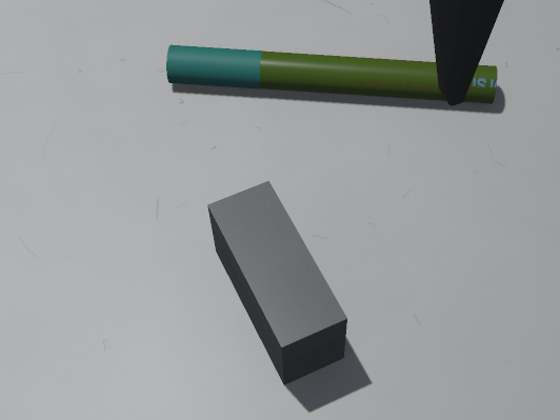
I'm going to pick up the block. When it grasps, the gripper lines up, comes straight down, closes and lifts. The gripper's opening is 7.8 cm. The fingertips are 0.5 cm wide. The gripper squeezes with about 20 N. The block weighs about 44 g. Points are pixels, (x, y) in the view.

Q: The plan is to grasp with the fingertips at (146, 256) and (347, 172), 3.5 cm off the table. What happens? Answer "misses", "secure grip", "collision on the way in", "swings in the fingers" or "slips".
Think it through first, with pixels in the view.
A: Way in: clear.
Between the pads: nothing. They close 0.3 cm short of it.
Answer: misses
